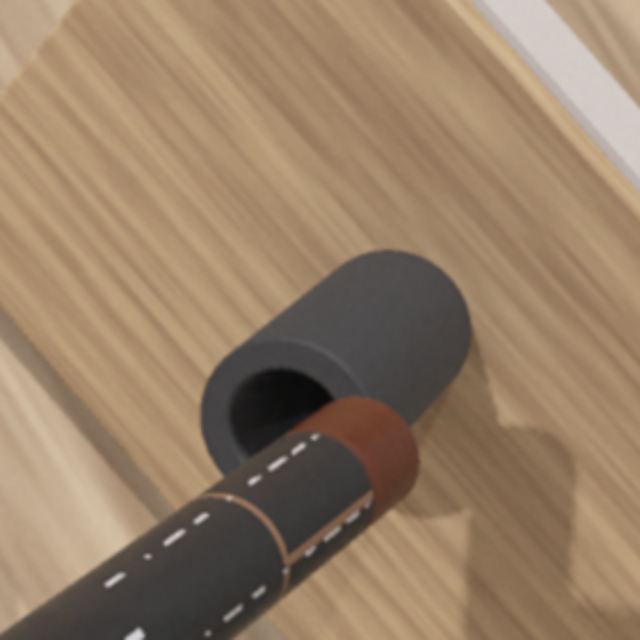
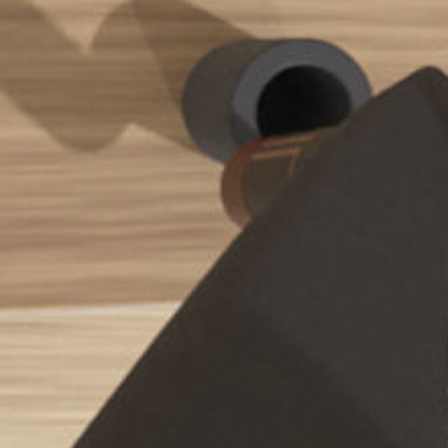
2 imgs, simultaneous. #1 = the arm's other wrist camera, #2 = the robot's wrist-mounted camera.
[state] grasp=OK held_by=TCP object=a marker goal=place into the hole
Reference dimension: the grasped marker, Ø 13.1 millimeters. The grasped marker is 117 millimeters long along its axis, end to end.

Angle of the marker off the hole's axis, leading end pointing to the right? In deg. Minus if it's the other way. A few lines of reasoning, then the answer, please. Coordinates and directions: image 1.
Leading end at (366, 451)
30 mm back along its center line: (222, 561)
If it were straight, that would be at (260, 564)
The difference has a component of 39.8 px to the left
At about 10.19 px/mm, that's 39.8 / 10.19 = 3.9 mm
Its rear end leans asin(3.9 / 30) = 7° that way, so its leading end points to the right
Answer: 7

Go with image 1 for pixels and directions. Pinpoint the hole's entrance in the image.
(284, 427)

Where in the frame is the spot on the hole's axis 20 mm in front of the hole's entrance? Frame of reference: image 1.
(214, 492)

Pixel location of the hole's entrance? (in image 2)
(304, 113)

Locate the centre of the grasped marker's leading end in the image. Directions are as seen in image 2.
(264, 187)

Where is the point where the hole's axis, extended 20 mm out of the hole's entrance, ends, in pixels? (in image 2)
(344, 119)

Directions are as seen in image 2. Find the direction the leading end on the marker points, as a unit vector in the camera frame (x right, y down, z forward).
[-0.43, 0.09, 0.90]

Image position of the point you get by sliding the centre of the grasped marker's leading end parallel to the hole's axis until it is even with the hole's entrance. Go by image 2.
(252, 182)

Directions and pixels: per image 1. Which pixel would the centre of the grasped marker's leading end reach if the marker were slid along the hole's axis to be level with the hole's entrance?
(388, 428)
